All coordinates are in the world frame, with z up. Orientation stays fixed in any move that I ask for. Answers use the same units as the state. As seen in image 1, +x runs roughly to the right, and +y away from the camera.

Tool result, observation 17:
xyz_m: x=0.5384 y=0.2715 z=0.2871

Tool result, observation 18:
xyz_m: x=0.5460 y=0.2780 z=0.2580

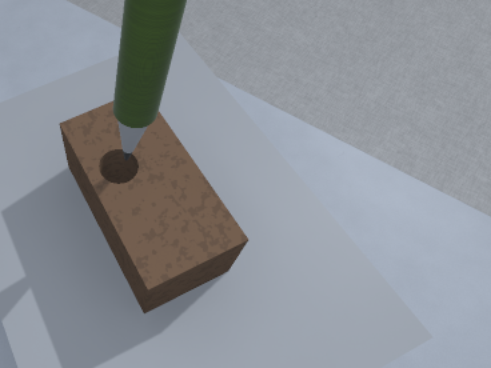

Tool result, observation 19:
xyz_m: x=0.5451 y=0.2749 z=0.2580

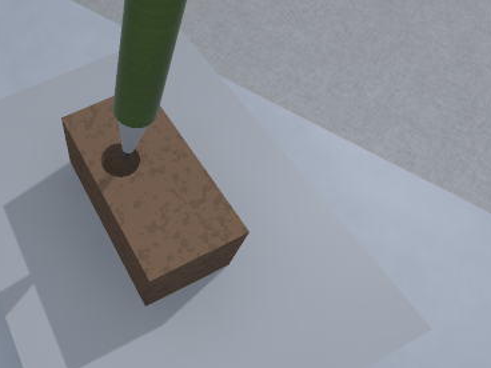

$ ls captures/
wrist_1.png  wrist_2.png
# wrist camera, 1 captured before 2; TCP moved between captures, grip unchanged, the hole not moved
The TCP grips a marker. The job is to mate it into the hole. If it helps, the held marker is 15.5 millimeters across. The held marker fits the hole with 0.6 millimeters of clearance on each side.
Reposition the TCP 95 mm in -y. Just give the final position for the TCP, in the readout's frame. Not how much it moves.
x=0.5451 y=0.1799 z=0.2580

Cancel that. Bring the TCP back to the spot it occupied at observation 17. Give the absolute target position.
x=0.5384 y=0.2715 z=0.2871
